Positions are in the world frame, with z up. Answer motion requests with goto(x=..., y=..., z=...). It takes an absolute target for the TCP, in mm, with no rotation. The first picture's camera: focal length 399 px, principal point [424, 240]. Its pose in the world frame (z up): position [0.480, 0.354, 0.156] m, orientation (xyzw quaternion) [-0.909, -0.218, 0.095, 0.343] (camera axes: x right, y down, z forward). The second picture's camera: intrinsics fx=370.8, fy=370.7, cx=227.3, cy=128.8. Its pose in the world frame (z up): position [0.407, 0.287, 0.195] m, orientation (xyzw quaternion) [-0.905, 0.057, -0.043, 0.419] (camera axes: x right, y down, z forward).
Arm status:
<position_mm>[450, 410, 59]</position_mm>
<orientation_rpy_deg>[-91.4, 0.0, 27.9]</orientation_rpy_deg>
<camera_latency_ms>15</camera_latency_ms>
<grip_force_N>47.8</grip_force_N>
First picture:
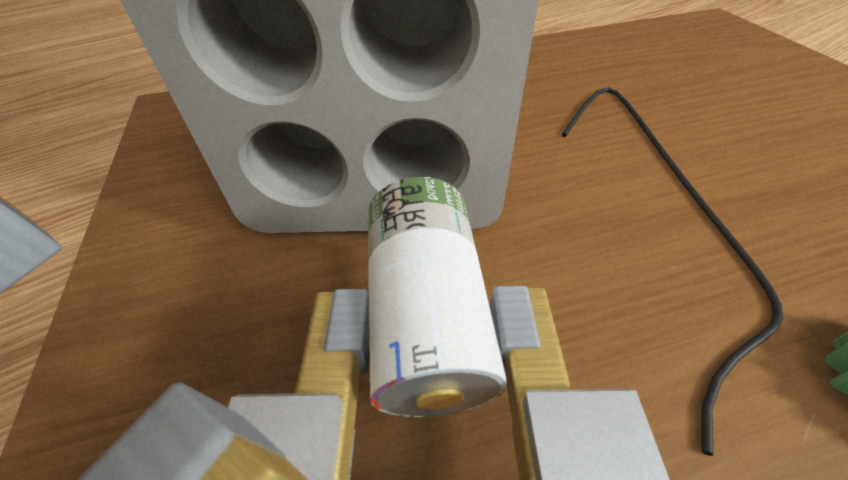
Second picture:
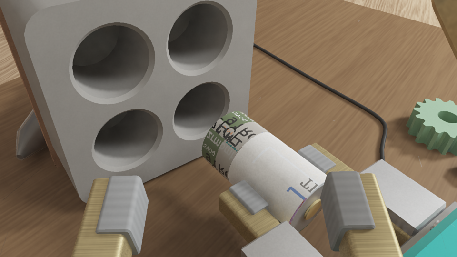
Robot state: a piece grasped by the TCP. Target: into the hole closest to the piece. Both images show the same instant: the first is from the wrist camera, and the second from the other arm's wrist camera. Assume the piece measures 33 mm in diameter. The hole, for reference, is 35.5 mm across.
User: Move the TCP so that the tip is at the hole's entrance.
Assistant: goto(x=439, y=430, z=62)
